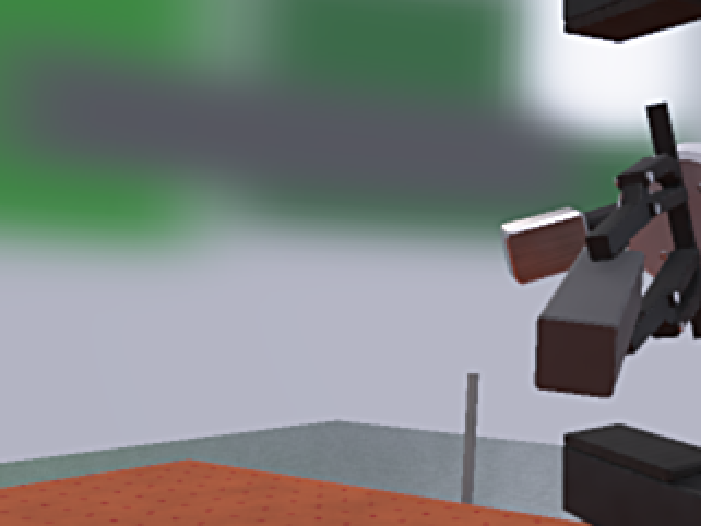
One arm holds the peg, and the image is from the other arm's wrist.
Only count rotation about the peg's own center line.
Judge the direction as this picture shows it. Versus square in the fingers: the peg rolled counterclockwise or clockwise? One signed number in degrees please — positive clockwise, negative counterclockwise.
16
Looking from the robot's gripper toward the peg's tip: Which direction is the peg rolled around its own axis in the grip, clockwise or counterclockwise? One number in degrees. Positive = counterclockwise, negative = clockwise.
16
